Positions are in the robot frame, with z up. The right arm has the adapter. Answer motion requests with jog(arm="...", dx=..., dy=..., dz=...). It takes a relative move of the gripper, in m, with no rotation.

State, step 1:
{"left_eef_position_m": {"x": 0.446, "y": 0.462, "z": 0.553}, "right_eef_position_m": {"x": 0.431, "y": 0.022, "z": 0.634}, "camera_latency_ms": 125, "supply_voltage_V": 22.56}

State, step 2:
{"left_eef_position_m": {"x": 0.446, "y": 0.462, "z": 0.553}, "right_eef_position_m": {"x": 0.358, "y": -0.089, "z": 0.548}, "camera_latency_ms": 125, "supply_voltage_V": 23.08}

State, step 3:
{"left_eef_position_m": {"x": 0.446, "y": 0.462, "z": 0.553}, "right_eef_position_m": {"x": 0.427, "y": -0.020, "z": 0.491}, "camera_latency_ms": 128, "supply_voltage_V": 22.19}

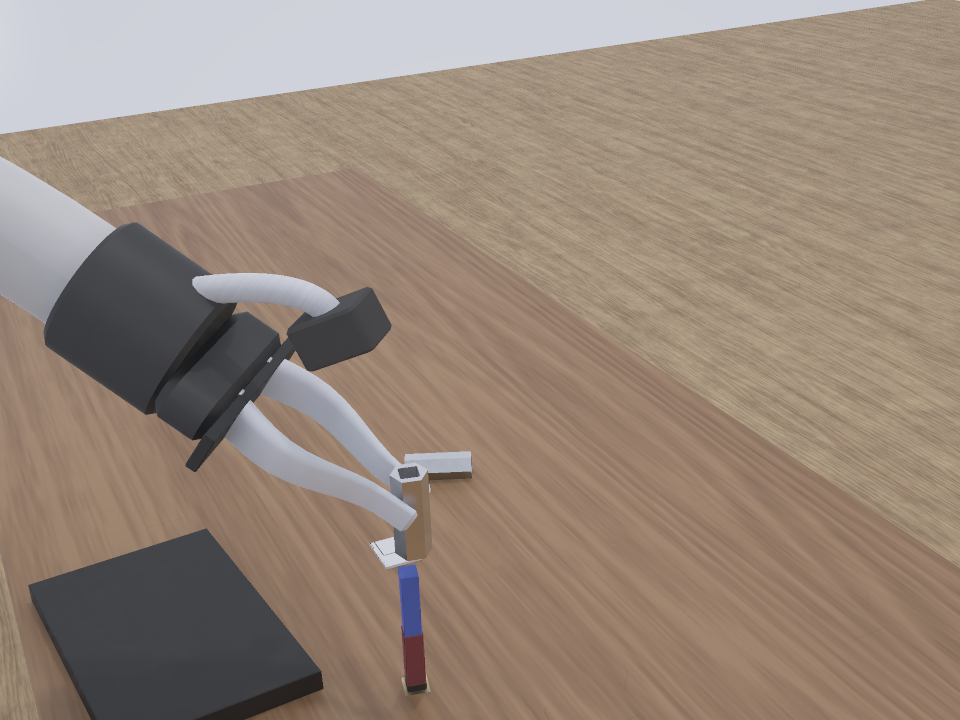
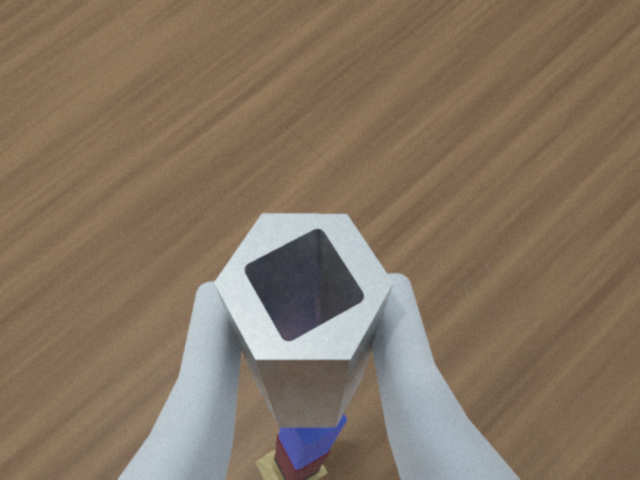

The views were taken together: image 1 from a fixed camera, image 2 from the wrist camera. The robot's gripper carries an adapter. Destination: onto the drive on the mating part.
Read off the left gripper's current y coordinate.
0.462 m

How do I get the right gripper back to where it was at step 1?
jog(arm="right", dx=0.004, dy=0.042, dz=0.143)

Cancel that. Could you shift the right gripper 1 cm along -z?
jog(arm="right", dx=0.000, dy=0.000, dz=-0.010)
